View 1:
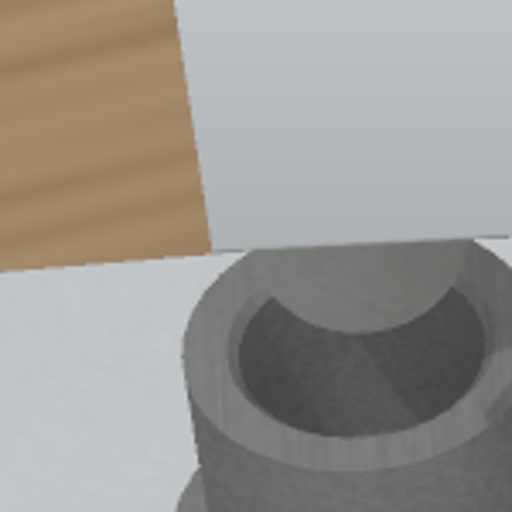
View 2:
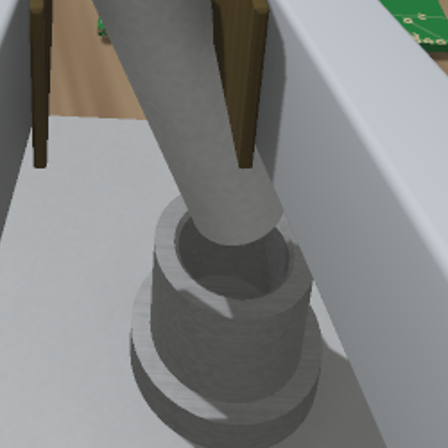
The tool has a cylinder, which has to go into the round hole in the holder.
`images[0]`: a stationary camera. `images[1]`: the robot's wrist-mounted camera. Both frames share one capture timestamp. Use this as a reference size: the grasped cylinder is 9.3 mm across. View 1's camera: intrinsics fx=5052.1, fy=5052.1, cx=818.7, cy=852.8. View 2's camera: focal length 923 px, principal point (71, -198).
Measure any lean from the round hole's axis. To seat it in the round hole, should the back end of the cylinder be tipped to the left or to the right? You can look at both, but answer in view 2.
right
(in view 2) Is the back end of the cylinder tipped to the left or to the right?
left
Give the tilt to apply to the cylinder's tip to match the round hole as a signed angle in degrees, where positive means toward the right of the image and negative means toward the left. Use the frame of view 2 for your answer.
-20°
